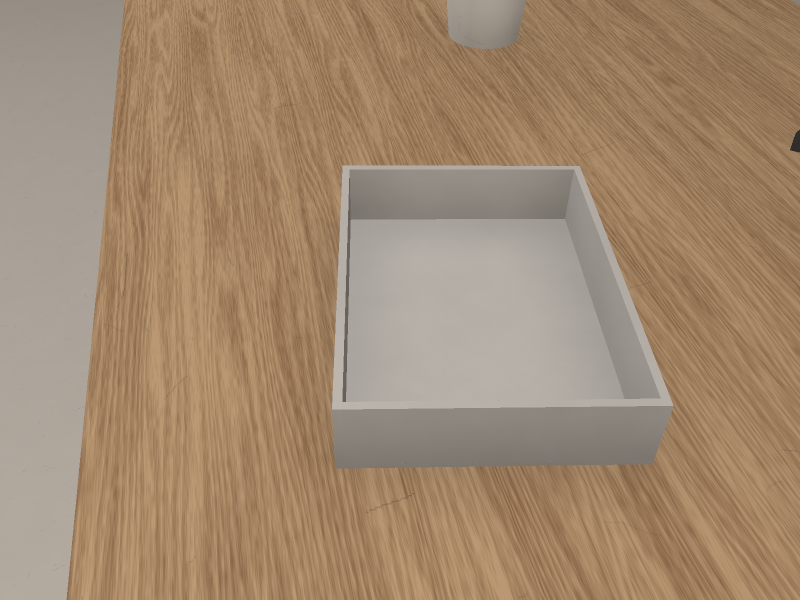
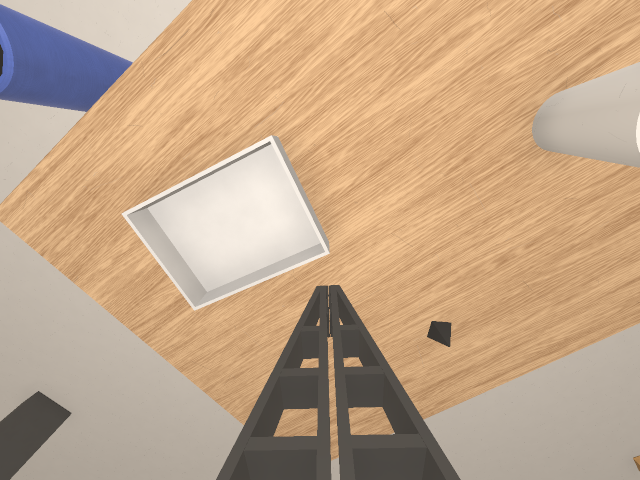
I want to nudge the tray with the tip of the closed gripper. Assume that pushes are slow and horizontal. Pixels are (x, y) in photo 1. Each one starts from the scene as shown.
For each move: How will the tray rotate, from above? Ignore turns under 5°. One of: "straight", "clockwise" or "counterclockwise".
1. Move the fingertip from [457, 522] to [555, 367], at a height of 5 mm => counterclockwise
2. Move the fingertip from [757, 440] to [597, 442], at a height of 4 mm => clockwise
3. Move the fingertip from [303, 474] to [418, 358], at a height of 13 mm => straight
